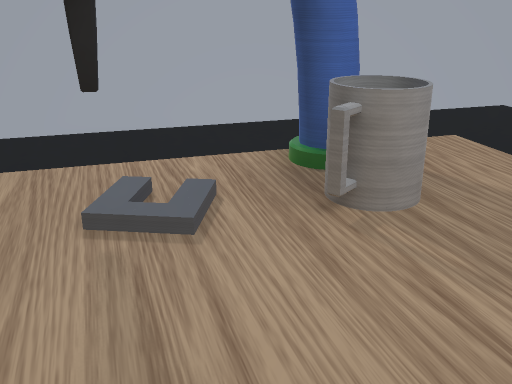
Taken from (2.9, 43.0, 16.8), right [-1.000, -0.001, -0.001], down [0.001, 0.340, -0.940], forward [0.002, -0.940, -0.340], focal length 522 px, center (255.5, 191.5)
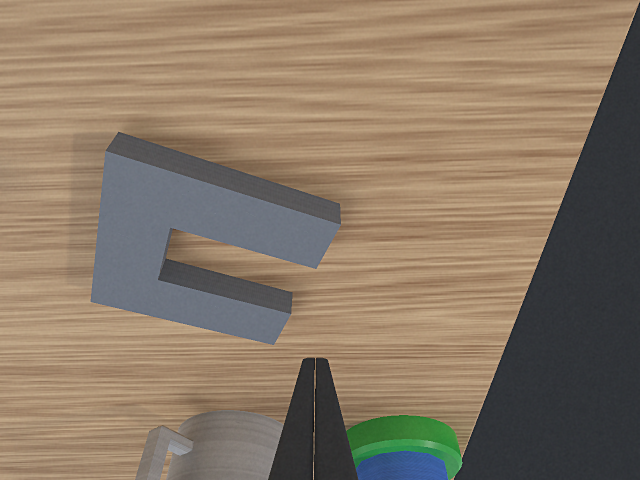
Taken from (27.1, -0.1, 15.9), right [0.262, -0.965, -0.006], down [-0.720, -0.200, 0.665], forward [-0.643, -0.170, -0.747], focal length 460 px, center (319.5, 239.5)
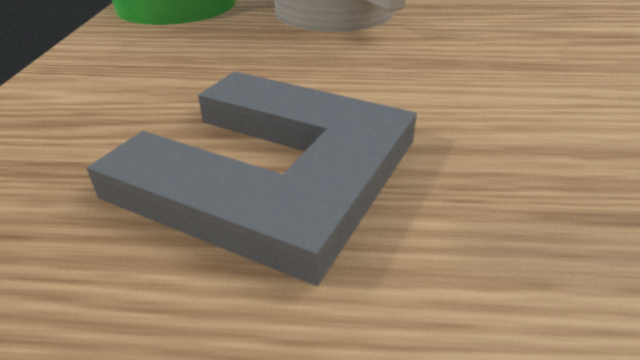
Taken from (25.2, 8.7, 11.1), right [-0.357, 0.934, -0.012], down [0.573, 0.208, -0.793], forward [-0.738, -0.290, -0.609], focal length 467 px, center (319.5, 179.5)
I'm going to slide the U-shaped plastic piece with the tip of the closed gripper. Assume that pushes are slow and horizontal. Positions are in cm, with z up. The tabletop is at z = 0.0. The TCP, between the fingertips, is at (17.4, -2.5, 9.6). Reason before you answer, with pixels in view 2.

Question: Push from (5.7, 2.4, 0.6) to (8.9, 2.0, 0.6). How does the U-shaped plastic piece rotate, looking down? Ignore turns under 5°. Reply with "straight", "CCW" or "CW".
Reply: Center of mass: (197, 252)
Path: (173, 327) to (184, 289)
Looking along the push, its line passes 0.1 cm left of the center of mass.
That leaves almost no lever to turn it.
Answer: straight
